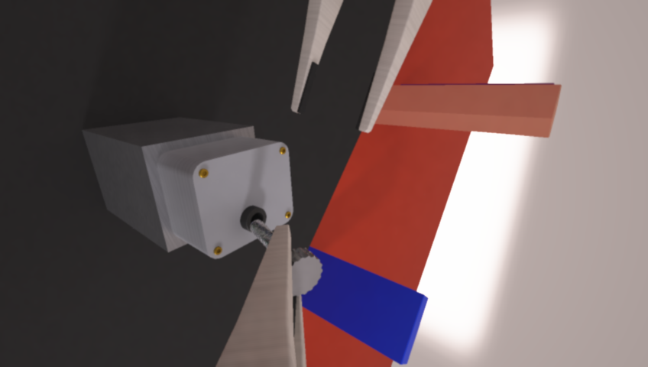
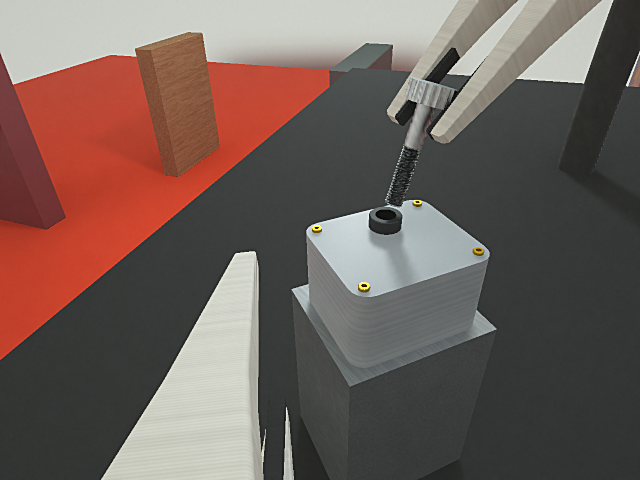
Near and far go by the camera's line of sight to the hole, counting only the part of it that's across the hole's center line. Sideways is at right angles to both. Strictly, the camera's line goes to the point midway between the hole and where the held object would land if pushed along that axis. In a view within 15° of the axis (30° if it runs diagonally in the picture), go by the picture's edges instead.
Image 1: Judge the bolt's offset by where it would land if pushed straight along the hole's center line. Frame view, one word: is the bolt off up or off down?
down
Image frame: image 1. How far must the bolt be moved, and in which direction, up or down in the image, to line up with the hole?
3.0 mm up
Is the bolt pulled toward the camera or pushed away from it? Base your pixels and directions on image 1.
pulled
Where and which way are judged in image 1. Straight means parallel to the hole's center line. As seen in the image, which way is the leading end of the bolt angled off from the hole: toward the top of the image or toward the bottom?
top
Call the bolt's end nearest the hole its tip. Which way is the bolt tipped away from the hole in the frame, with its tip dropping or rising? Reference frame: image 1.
rising
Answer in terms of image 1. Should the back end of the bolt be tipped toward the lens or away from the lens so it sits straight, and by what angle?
Away from the lens, 12°
